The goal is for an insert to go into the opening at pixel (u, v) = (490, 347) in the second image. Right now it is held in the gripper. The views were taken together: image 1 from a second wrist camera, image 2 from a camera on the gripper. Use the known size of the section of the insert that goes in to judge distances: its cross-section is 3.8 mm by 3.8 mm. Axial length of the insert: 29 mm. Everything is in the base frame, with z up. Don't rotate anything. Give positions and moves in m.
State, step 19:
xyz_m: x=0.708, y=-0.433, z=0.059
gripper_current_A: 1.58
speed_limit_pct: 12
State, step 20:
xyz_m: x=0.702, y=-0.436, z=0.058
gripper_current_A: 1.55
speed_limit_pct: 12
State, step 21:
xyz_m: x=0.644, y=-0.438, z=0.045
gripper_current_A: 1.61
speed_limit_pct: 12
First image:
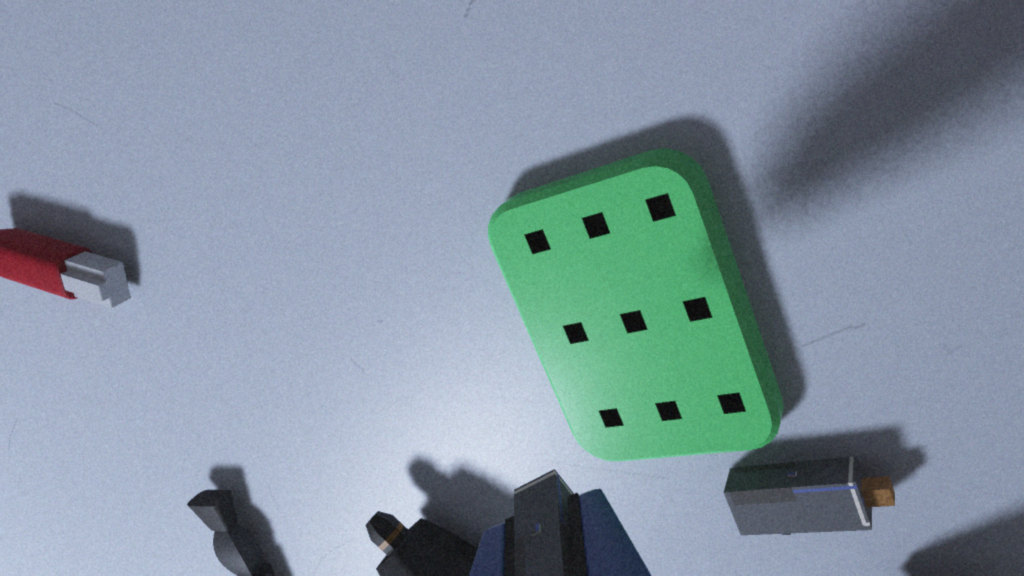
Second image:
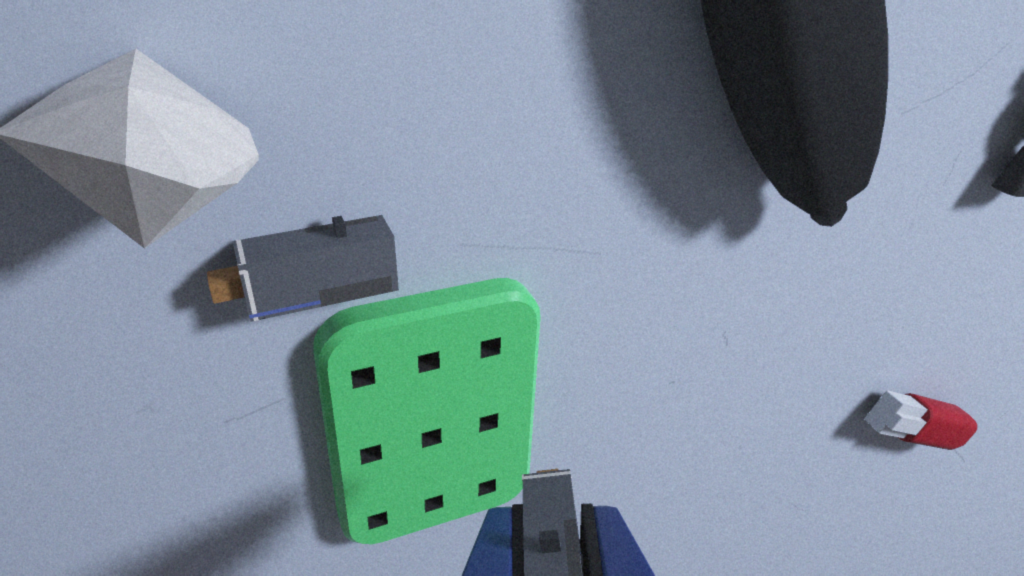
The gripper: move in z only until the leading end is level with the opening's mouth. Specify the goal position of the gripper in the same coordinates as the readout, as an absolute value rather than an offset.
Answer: x=0.644, y=-0.438, z=0.016
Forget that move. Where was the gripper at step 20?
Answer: x=0.702, y=-0.436, z=0.058
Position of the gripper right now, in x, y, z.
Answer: x=0.644, y=-0.438, z=0.045
